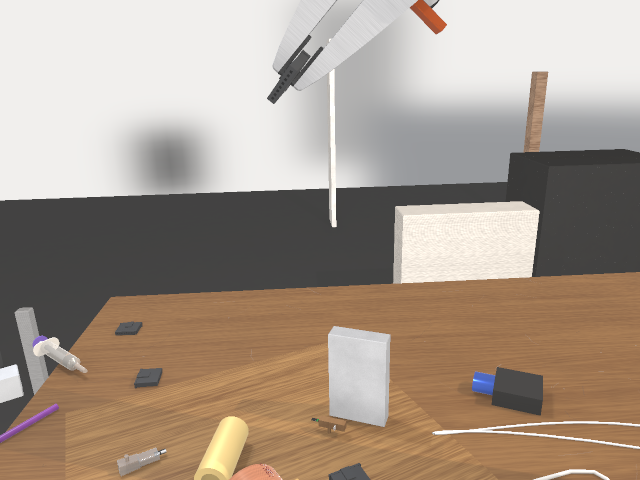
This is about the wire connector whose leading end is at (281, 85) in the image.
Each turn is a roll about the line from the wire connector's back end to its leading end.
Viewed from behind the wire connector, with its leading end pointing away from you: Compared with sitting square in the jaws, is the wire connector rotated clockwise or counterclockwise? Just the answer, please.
clockwise
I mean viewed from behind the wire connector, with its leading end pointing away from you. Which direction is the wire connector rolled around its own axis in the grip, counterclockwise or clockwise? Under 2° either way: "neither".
clockwise
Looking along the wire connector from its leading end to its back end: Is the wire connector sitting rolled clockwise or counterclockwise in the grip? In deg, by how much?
counterclockwise, 3°
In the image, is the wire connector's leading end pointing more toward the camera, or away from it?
toward
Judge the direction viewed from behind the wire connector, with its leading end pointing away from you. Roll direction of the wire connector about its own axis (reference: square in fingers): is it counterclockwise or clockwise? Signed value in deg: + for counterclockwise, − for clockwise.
-3
